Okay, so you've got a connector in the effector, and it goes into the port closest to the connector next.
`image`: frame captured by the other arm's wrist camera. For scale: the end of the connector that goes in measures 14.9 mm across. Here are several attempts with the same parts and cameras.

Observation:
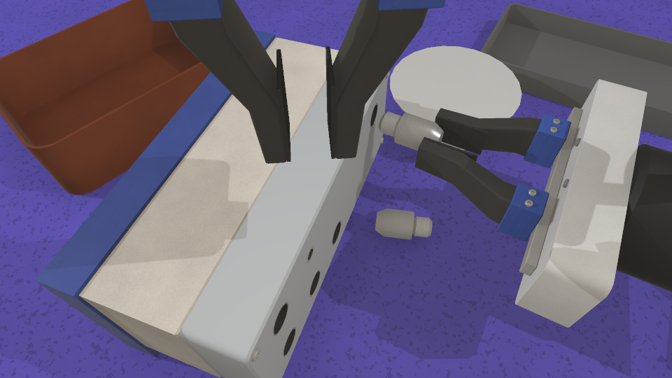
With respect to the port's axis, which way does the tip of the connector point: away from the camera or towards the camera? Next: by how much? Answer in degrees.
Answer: Away, 5.9°
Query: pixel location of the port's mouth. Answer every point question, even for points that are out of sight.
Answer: (374, 115)
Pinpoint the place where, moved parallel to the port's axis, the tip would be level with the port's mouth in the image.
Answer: (373, 119)
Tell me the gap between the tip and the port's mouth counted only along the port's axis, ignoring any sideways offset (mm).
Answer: 6 mm

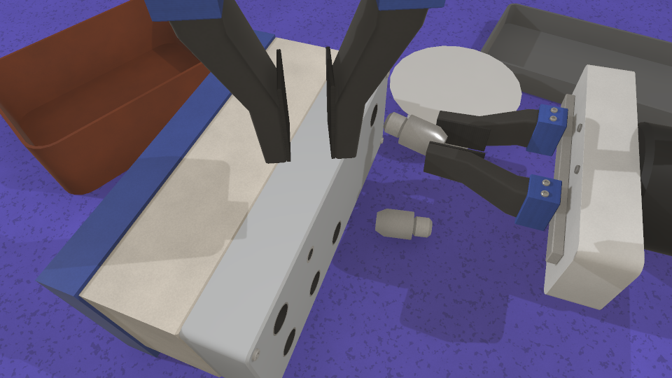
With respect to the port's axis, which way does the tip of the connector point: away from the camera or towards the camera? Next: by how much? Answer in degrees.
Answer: Away, 2.4°
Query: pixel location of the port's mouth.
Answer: (374, 115)
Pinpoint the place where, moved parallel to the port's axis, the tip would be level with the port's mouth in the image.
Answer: (373, 117)
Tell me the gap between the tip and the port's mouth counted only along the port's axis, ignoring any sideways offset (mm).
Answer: 9 mm

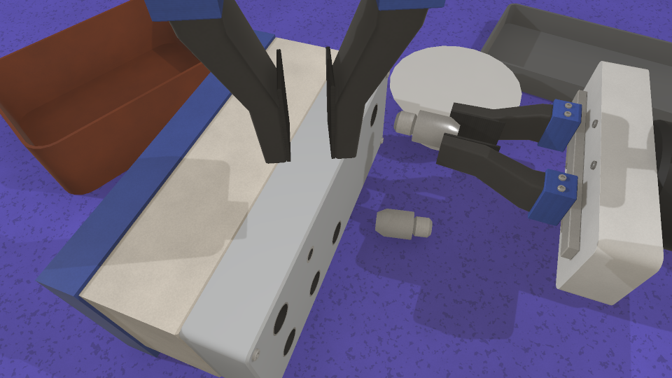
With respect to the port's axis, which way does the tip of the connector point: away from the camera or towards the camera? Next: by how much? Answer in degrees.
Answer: 0.0°
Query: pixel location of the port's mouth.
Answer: (374, 115)
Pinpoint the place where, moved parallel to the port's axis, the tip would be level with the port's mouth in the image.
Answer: (374, 115)
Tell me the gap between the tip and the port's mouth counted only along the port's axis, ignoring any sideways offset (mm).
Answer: 16 mm

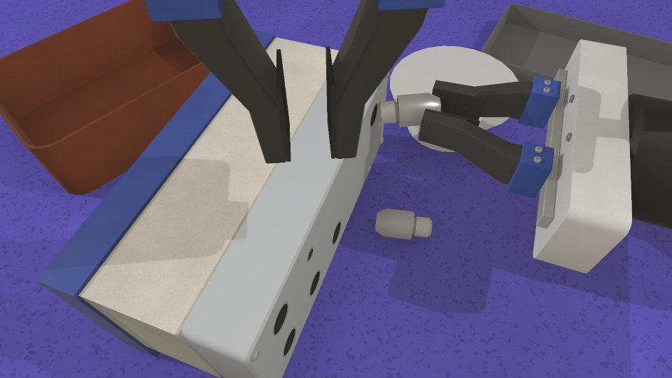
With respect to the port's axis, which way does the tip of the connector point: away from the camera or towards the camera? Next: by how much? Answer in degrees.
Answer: Towards, 10.9°
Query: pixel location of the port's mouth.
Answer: (374, 115)
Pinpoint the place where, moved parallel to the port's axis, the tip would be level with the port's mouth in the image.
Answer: (374, 112)
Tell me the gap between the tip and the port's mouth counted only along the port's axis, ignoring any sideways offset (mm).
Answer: 2 mm

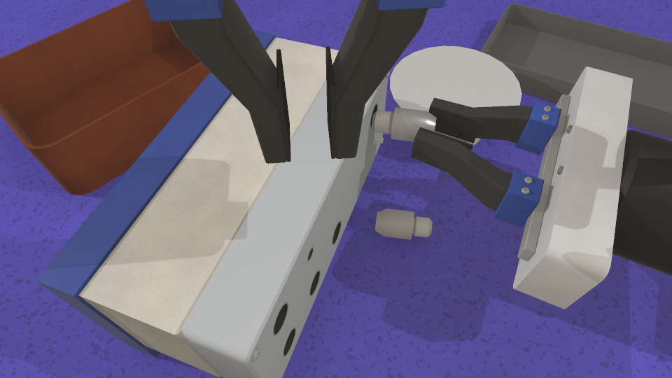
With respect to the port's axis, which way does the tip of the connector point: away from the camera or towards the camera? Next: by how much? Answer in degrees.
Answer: Towards, 2.9°
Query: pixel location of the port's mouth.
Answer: (374, 115)
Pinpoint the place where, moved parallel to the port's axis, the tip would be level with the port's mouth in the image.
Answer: (372, 120)
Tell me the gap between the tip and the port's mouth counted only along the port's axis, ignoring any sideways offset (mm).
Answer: 1 mm

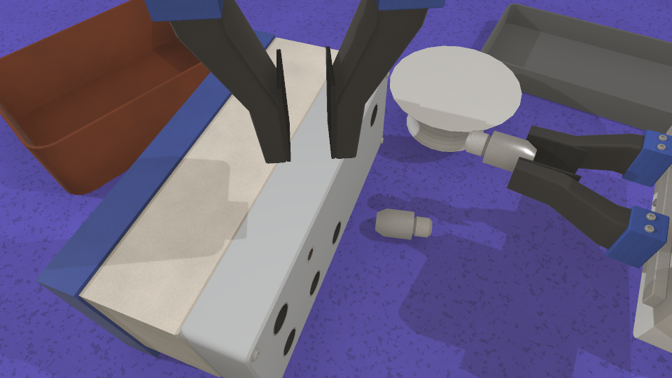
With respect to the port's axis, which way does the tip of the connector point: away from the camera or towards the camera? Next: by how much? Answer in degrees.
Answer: Away, 7.9°
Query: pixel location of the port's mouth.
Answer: (374, 115)
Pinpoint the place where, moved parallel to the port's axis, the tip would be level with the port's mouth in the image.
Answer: (373, 117)
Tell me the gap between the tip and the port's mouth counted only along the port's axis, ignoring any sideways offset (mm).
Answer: 64 mm
